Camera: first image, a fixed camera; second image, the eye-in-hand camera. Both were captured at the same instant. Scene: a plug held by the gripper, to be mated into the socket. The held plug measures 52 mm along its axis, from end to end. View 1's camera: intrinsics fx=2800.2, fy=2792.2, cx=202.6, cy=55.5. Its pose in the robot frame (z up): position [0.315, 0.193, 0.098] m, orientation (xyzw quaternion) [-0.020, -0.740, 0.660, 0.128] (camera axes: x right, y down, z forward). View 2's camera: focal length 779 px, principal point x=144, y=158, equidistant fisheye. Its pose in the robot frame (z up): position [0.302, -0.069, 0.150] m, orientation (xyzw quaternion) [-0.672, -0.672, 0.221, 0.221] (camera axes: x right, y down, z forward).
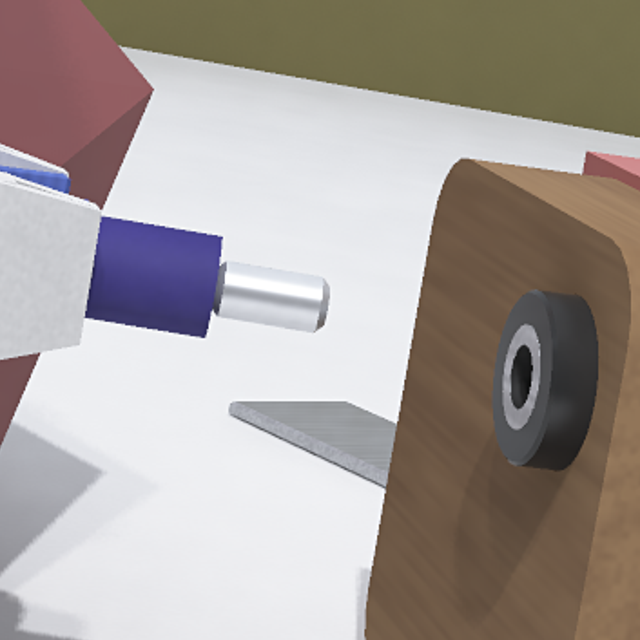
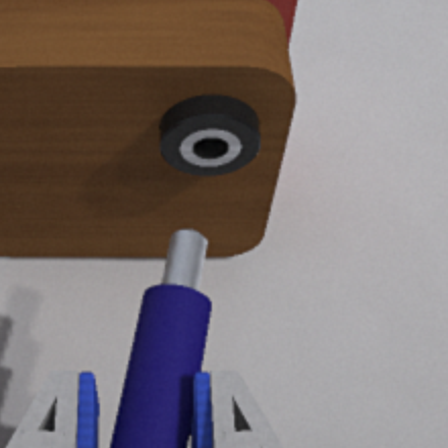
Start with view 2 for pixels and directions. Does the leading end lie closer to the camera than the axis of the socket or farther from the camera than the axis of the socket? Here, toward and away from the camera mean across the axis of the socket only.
closer
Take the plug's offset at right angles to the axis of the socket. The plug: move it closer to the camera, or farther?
Farther
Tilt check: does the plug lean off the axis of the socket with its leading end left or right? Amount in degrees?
11 deg right
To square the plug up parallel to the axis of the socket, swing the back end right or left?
right
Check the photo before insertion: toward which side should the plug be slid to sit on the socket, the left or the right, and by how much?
The right, 3.9 mm
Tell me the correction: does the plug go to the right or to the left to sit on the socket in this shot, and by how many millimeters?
To the right, 3.9 millimeters
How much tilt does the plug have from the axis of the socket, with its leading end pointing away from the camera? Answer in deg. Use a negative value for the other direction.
2
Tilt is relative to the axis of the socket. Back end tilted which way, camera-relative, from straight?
Toward the camera.
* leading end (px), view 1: x=326, y=306
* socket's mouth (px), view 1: x=521, y=376
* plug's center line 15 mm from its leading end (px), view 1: x=172, y=280
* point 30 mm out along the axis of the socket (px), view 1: x=219, y=340
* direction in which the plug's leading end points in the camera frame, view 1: [0.98, 0.17, 0.03]
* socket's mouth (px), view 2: x=210, y=148
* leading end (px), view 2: x=189, y=235
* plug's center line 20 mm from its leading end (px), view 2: x=166, y=358
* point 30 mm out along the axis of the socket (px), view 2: x=220, y=312
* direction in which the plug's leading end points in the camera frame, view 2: [0.19, -0.78, 0.59]
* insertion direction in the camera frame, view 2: [0.00, -0.80, 0.59]
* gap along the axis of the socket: 19.1 mm
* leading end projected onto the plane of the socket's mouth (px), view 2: x=185, y=134
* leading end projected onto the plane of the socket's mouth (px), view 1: x=514, y=330
